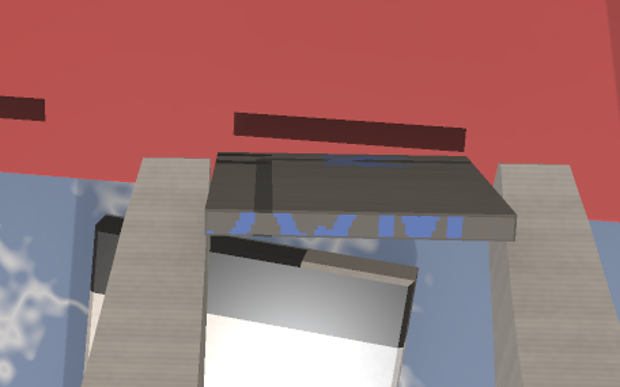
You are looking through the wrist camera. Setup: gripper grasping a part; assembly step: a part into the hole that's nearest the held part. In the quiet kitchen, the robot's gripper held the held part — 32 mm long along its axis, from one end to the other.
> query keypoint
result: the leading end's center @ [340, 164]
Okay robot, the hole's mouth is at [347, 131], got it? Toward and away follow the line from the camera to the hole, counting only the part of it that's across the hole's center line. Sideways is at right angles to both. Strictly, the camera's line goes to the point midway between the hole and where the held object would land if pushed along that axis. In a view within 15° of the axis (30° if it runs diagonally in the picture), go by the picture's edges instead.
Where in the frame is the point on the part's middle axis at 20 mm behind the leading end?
[351, 199]
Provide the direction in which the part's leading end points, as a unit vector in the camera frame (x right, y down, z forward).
[0.07, -0.29, 0.96]
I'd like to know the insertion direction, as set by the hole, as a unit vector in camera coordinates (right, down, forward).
[0.25, -0.39, 0.89]
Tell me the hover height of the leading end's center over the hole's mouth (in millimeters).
12.9 mm
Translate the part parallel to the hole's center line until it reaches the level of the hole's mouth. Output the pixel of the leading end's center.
[358, 132]
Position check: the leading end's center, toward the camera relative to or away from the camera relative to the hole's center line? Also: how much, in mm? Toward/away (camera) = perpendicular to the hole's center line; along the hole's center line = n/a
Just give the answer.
Toward, 0.5 mm
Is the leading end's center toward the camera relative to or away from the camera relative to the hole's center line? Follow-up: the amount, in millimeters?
Toward, 0.5 mm
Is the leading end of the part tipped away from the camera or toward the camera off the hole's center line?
Away
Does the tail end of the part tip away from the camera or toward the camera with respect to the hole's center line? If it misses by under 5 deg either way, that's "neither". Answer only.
Toward
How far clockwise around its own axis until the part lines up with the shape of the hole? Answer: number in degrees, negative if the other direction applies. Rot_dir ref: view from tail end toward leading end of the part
1
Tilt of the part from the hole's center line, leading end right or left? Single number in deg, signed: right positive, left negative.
-6
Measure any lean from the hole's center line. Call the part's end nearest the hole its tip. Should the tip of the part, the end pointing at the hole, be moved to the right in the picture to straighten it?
Yes
